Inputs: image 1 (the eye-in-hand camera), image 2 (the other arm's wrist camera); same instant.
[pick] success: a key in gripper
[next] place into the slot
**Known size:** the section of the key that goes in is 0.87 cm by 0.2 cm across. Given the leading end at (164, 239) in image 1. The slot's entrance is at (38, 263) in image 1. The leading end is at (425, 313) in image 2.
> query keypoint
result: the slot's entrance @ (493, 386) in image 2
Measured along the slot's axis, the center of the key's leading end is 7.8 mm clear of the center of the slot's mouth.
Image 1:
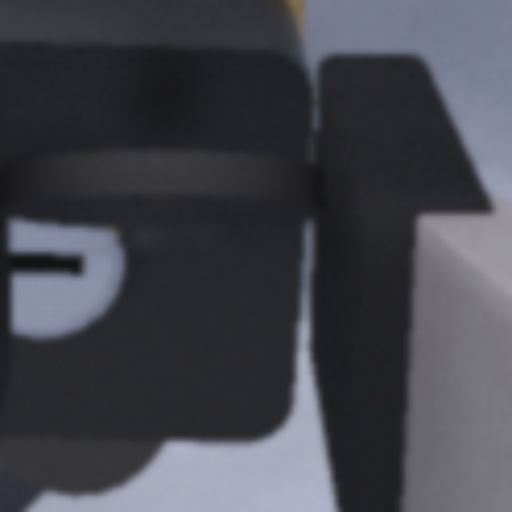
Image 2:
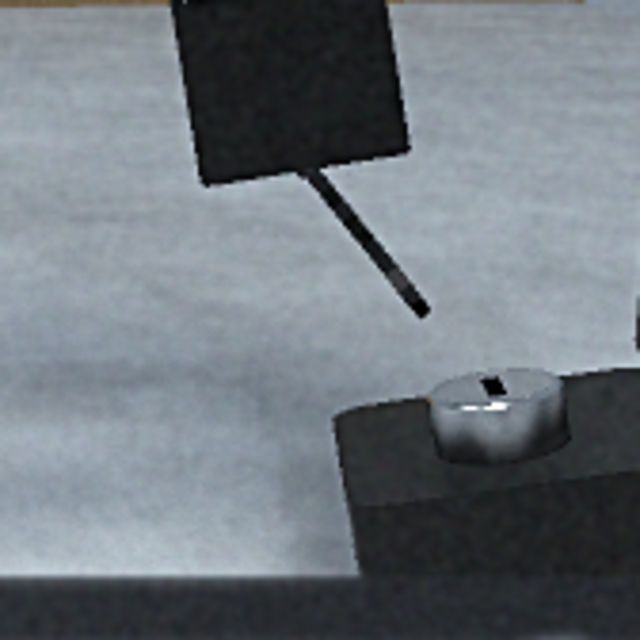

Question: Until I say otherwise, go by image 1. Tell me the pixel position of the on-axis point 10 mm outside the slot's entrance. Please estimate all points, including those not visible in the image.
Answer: (31, 307)

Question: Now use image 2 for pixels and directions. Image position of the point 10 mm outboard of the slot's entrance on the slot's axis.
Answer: (481, 310)

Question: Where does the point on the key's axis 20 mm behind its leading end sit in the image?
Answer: (332, 197)

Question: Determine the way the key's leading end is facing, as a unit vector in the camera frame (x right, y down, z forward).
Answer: [0.63, 0.78, 0.03]

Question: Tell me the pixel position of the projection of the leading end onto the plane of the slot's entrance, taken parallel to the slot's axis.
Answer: (434, 370)

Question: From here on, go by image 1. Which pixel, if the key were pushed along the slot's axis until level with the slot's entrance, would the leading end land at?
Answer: (163, 208)

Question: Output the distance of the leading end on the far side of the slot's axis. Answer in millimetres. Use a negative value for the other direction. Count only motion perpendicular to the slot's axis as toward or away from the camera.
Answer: -7.1

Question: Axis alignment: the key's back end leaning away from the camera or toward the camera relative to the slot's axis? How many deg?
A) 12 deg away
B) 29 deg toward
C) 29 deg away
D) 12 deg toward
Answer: B

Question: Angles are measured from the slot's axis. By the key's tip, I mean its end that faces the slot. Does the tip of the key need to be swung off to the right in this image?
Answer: No.

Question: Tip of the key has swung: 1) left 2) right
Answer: 2

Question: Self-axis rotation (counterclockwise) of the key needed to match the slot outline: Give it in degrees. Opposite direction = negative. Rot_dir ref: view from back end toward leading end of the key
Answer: -2

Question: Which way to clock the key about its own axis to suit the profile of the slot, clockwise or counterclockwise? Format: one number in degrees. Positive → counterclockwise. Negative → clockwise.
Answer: -2

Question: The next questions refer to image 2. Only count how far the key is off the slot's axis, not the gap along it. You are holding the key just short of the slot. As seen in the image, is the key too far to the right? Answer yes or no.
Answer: No

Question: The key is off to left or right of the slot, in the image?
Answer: Left
